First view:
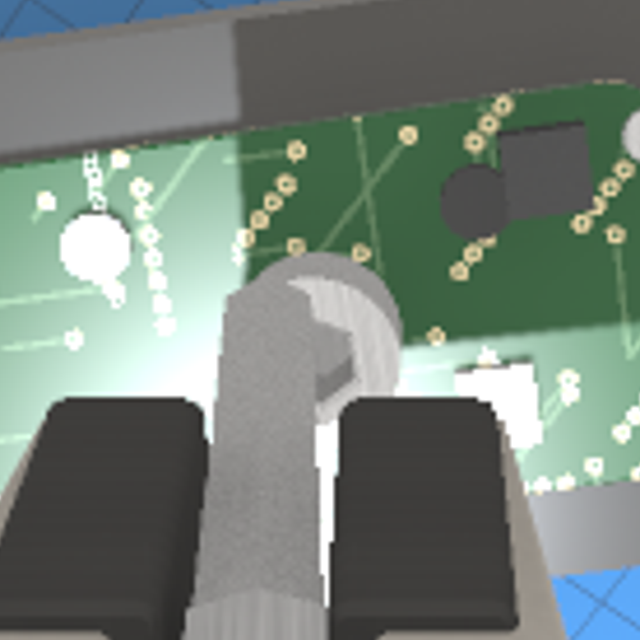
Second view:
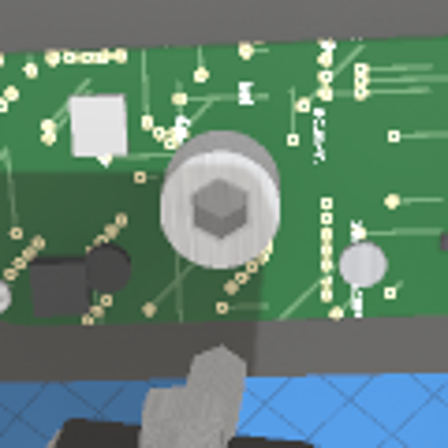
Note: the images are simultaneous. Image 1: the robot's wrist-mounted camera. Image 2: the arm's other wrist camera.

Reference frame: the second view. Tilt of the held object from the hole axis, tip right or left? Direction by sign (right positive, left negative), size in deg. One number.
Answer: 3.7

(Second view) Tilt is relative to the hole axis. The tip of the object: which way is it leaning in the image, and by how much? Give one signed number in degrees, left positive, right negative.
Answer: -3.7°

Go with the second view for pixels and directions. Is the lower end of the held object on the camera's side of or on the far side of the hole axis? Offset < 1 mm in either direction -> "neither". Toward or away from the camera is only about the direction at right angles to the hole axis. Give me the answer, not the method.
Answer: Far side

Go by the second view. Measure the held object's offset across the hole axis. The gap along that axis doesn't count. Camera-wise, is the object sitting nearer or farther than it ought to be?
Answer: farther

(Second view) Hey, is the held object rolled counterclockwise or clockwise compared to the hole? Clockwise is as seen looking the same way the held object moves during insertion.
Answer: Clockwise

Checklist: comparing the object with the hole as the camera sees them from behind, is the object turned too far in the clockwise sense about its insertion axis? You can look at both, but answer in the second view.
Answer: Yes

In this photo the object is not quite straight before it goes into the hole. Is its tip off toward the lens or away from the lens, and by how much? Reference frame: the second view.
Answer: Away from the lens, 3.4°
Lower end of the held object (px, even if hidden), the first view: (269, 317)
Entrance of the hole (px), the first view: (312, 364)
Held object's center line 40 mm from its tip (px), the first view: (262, 550)
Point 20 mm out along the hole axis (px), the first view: (299, 435)
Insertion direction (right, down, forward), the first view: [0.00, -0.25, 0.97]
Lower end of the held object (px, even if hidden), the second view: (219, 372)
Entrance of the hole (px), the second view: (220, 211)
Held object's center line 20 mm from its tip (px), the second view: (203, 438)
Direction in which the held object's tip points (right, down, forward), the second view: [0.11, -0.44, 0.89]
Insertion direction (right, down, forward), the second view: [0.05, -0.50, 0.87]
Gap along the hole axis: 26.3 mm
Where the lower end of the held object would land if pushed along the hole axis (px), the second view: (224, 292)
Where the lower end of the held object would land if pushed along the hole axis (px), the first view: (291, 240)

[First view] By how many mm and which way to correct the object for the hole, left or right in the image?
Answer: 4.5 mm right

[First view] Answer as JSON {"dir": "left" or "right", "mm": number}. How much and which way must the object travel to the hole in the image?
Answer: {"dir": "right", "mm": 4.5}
